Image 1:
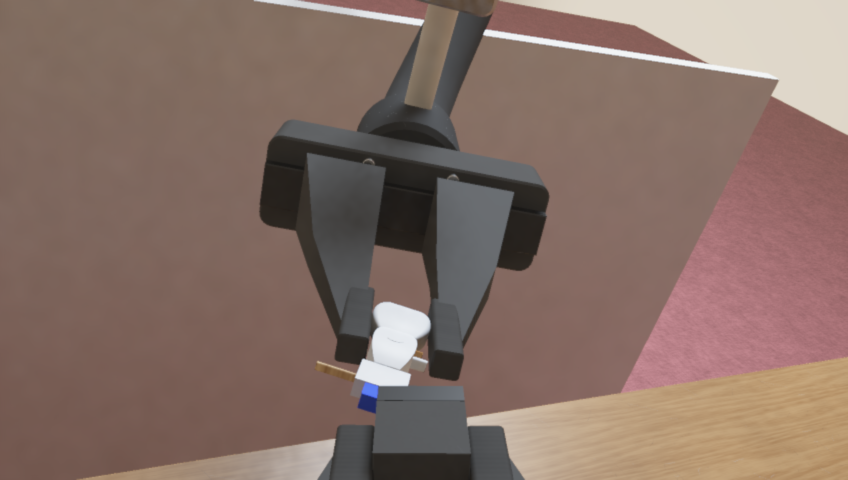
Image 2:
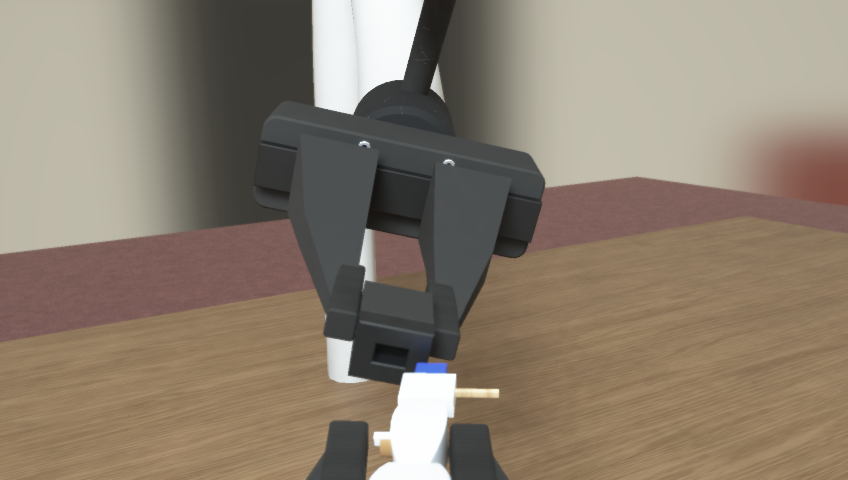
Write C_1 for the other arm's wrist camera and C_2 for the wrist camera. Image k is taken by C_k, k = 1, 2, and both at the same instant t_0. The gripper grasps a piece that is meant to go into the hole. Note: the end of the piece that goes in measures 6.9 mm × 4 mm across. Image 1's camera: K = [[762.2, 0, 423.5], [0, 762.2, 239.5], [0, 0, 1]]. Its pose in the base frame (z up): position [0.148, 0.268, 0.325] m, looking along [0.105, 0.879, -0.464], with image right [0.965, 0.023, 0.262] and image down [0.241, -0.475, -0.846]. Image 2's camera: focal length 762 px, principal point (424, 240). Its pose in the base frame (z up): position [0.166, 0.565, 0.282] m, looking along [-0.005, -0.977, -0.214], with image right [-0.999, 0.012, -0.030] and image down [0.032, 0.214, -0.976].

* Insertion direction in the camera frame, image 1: [0.01, 0.35, -0.94]
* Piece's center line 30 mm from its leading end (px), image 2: (417, 453)
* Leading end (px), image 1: (374, 405)

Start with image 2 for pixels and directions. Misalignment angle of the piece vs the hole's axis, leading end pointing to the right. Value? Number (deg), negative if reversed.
7.1

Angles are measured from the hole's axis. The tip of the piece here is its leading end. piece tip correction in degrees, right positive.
-7.1

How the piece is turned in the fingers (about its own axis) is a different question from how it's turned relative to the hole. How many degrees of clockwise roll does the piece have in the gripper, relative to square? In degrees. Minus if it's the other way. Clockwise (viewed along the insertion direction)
-5.7
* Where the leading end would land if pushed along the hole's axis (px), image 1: (373, 413)

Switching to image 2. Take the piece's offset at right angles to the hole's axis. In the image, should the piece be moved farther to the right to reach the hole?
No

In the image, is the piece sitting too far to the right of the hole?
Yes
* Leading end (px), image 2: (432, 370)
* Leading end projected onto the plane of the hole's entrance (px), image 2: (432, 363)

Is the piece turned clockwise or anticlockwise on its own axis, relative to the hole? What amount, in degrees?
Anticlockwise, 15.9 degrees

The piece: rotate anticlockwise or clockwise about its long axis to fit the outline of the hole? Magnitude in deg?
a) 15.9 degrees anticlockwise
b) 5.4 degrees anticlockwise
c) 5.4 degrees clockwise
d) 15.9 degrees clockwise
d
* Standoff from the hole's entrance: 3.3 mm
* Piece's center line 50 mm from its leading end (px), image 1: (402, 319)

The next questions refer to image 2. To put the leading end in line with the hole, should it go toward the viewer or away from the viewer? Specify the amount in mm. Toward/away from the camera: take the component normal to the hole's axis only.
Toward, 1.9 mm

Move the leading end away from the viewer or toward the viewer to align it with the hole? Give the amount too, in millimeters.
Toward, 1.9 mm
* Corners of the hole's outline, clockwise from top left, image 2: (376, 344), (409, 350), (404, 368), (372, 362)

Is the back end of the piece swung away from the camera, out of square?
Yes

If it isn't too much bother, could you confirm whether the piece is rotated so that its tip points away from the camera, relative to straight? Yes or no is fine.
No
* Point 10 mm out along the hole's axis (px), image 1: (419, 390)
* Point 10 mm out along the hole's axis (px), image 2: (389, 378)
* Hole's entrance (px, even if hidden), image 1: (419, 415)
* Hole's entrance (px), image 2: (390, 356)
